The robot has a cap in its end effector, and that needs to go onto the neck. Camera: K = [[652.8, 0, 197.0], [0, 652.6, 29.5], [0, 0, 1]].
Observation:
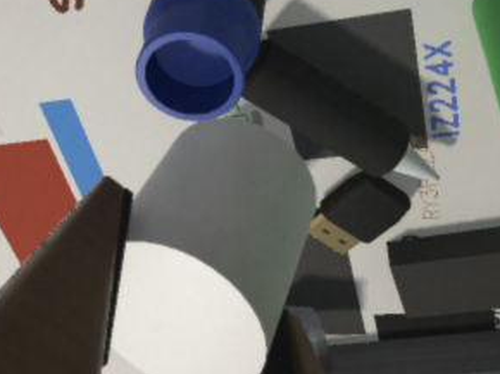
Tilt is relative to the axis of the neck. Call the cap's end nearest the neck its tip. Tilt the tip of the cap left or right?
Left
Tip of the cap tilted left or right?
Right
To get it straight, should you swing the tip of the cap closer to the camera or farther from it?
closer
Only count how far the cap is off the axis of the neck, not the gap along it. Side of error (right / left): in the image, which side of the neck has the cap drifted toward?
Right
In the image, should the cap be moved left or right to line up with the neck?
Left
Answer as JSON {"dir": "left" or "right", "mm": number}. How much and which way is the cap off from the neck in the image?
{"dir": "right", "mm": 12.9}
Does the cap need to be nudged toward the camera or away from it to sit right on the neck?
Toward it
